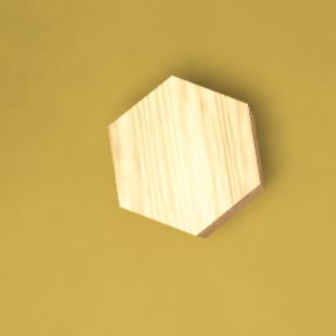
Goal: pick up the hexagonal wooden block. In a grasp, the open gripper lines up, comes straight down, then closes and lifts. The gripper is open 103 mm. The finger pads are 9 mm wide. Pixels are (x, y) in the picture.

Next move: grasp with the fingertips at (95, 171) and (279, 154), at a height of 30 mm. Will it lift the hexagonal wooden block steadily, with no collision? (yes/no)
yes
